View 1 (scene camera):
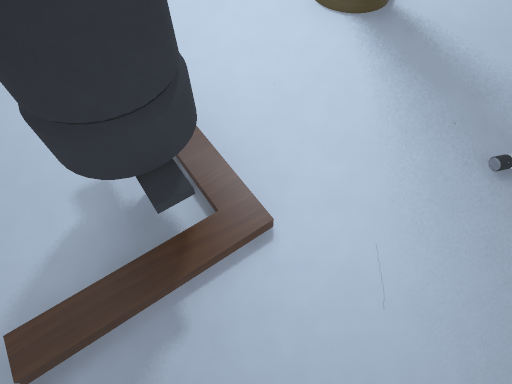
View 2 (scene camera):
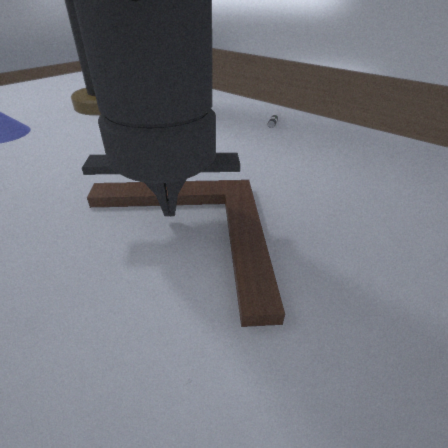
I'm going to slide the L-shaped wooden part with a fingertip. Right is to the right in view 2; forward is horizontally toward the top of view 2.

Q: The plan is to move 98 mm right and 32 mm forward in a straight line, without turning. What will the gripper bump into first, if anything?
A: The L-shaped wooden part
